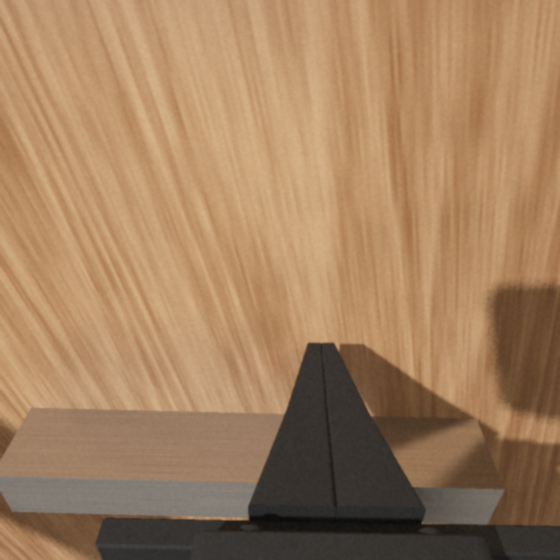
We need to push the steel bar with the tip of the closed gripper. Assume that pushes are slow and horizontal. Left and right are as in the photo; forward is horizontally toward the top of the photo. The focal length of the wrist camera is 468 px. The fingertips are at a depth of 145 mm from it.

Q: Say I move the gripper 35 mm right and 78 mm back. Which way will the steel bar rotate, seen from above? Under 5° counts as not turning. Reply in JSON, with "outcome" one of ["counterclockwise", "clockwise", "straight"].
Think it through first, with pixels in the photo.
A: The push goes from (320, 351) to (397, 494).
In the photo, it goes mostly down.
The center of mass is at (250, 463).
The push's line passes right of the center of mass.
Pushing down, right of the center of mass, turns it clockwise.
Answer: {"outcome": "clockwise"}

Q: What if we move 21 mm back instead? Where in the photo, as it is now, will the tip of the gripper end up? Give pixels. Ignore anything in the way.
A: (317, 397)

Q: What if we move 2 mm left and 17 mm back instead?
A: (310, 389)

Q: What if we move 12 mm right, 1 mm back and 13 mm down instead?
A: (352, 327)
